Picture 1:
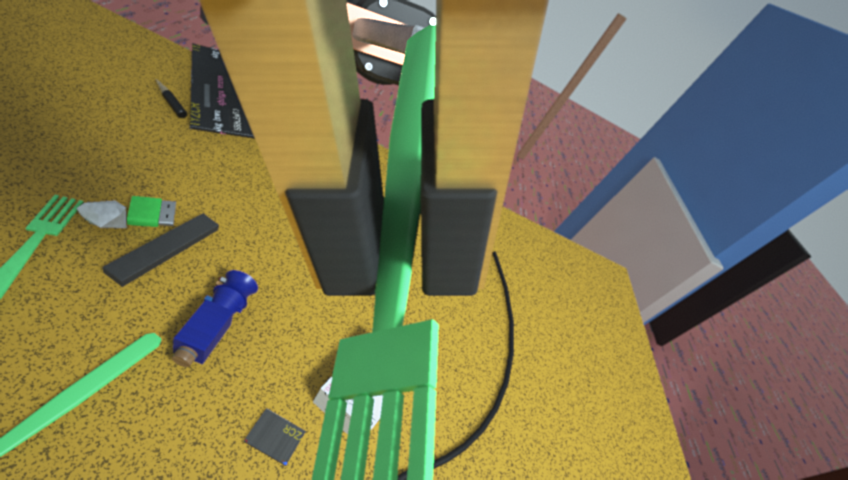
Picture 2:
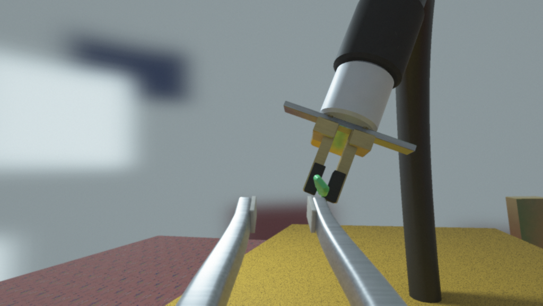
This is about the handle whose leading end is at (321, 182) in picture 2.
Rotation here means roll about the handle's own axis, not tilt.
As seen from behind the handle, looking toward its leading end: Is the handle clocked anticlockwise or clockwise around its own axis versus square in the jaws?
anticlockwise
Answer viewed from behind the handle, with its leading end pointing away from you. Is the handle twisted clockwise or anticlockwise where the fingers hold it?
anticlockwise
